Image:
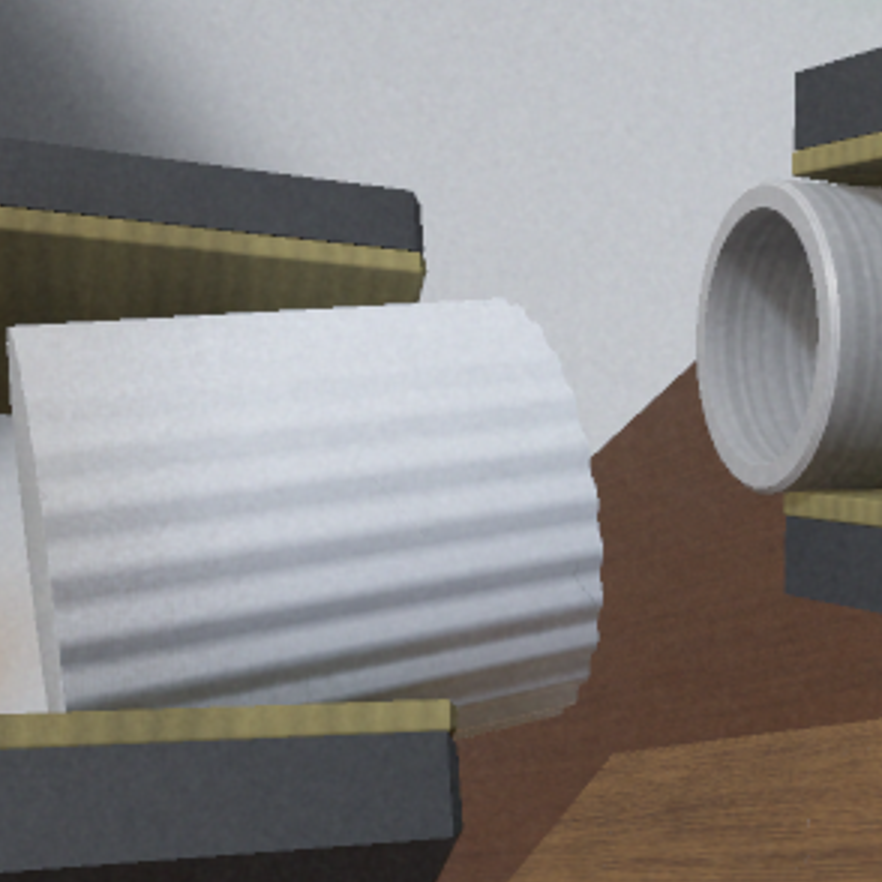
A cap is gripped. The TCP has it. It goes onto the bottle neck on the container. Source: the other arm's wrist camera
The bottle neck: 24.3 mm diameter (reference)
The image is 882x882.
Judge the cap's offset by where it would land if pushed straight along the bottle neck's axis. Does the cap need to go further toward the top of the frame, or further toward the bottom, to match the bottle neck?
Further toward the top

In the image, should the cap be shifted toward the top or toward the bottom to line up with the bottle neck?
Toward the top

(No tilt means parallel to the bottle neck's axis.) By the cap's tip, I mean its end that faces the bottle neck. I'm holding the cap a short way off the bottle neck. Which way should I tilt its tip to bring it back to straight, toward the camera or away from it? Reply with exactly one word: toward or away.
toward

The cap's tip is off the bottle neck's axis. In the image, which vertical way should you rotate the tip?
Down

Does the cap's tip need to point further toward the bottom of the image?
Yes

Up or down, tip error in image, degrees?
Up 6°

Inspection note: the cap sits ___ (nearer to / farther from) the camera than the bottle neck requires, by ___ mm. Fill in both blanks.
Farther from, 2.8 mm
